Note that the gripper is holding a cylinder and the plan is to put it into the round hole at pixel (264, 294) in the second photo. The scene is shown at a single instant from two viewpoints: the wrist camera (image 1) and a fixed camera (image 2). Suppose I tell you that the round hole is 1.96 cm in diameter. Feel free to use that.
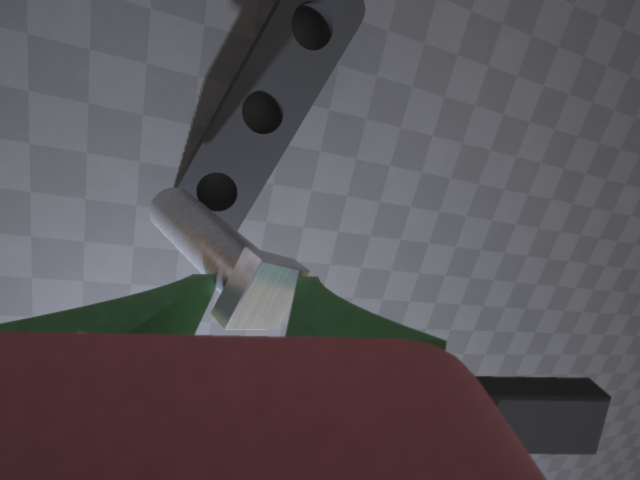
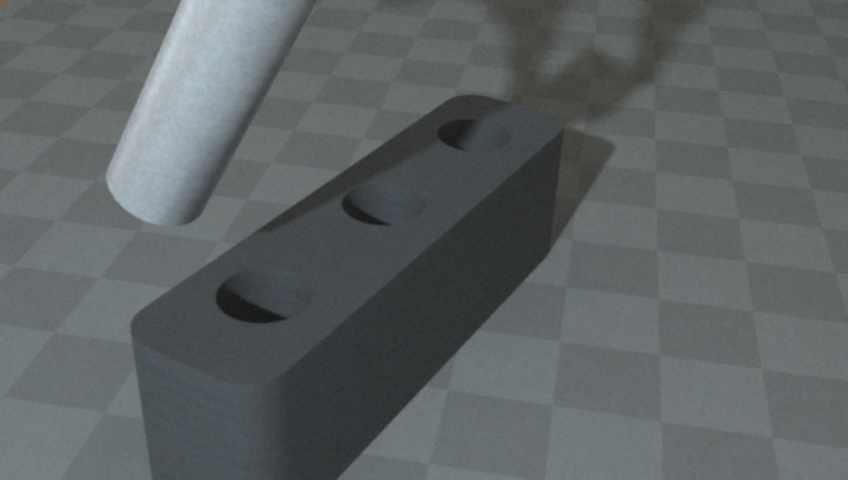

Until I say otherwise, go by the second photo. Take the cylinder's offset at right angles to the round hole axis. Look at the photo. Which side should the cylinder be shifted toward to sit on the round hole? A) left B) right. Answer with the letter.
B
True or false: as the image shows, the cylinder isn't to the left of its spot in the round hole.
False
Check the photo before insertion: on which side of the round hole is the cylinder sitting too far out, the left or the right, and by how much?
The left, 19.4 mm
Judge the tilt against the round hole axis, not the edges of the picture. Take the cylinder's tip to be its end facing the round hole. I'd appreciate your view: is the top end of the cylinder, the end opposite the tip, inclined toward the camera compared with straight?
Yes
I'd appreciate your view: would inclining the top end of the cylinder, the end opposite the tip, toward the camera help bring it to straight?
No
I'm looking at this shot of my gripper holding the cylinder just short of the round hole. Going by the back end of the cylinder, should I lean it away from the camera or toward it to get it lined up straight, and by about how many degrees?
Away from the camera, 17°
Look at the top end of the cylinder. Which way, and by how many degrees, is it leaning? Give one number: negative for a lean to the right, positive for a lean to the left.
-24°
